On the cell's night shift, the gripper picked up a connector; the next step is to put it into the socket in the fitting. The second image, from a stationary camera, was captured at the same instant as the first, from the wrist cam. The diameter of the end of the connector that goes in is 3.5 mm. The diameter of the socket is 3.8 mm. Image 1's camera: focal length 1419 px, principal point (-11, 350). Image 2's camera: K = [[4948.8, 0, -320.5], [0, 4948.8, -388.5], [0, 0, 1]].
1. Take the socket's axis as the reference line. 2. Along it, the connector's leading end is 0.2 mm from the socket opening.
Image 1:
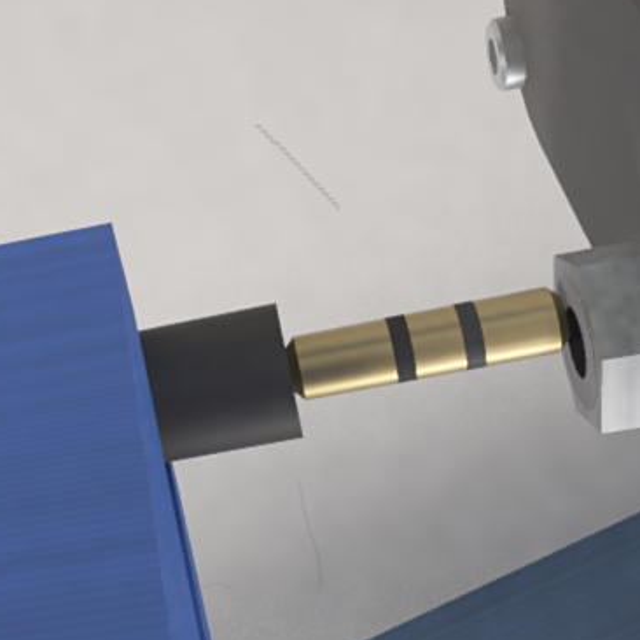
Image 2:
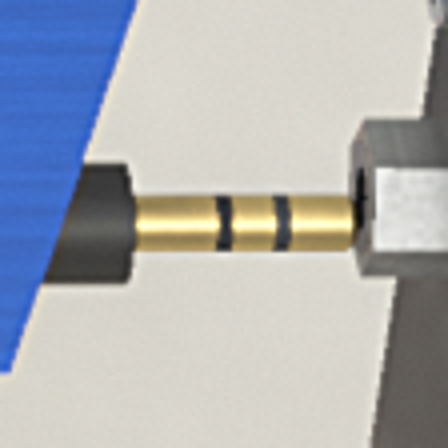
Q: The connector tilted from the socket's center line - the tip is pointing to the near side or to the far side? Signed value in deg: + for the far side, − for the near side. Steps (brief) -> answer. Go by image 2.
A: Tip at (354, 222)
10 mm back along its center line: (191, 223)
If it were straight, that would be at (190, 220)
The difference has a component of 0.5 px to the near side
At about 2.62 px/mm, that's 0.5 / 2.62 = 0.2 mm
Its back end leans asin(0.2 / 10) = 1° that way, so its tip points to the far side
Answer: 1

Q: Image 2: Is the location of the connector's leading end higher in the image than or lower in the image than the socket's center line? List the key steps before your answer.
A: Tip at (354, 222), socket at (361, 197)
Gap along the axis ≈ 0.2 mm
Pushed straight in, it lands at (357, 222)
Its miss has a component of 24.3 px toward the bottom of the picture
Scale that way ≈ 16.71 px/mm
Offset = 24.3 / 16.71 = 1.5 mm
Answer: Lower

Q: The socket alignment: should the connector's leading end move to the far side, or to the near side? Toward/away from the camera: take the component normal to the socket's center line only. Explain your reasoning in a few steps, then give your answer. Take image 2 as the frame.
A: Image 2: tip at (354, 222), socket at (361, 197)
Image 1: tip at (562, 317), socket at (576, 342)
Let g be the gap along the axis, d the offset away from image 2's camera, and s the offset downward in image 2
s ≈ 1.5 mm
In image 2 it looks 0.4 mm out along the axis: 0.98 g + 0.19 d = 0.4
In image 1 it looks -1.4 mm across the axis (down is positive): -1.0 d - 0.06 s = -1.4
Solving: g = 0.2 mm, d = 1.3 mm
Answer: Near side

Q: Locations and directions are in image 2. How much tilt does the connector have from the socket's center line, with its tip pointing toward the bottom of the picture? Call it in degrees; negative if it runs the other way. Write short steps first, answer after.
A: Tip at (354, 222)
10 mm back along its center line: (191, 223)
If it were straight, that would be at (190, 220)
The difference has a component of 2.6 px toward the bottom of the picture
At about 16.72 px/mm, that's 2.6 / 16.72 = 0.2 mm
Its back end leans asin(0.2 / 10) = 1° that way, so its tip points toward the top of the picture
Answer: -1
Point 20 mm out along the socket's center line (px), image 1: (183, 409)
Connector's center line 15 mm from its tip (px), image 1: (271, 373)
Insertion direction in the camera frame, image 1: [0.97, -0.18, -0.19]
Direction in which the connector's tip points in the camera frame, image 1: [0.96, -0.20, -0.20]
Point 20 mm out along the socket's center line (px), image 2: (31, 194)
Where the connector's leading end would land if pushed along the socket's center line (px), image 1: (565, 316)
